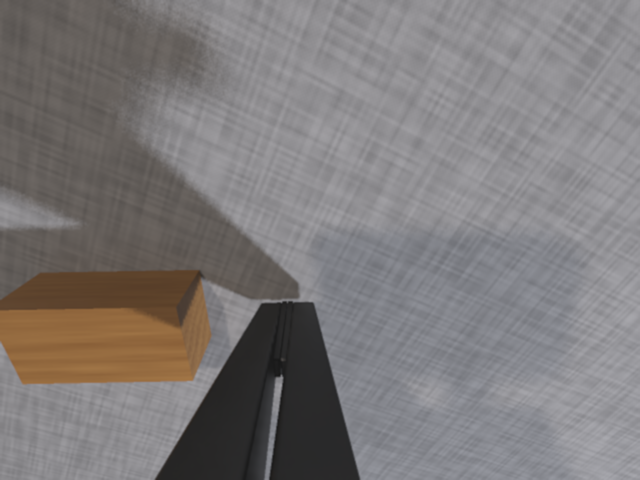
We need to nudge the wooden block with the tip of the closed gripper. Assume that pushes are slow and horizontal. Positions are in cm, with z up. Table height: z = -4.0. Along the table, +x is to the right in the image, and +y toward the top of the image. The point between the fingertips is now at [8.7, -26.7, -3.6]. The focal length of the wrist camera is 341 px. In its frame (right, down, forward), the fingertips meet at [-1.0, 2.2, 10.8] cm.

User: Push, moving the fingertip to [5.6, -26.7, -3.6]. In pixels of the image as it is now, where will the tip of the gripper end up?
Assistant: [190, 310]

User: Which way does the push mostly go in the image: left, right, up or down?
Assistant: left

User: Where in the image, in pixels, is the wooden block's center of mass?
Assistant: [114, 325]

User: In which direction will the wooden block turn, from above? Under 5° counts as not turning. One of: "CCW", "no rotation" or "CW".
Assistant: no rotation

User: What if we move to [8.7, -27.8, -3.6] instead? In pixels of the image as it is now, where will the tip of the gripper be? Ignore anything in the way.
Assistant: [289, 336]
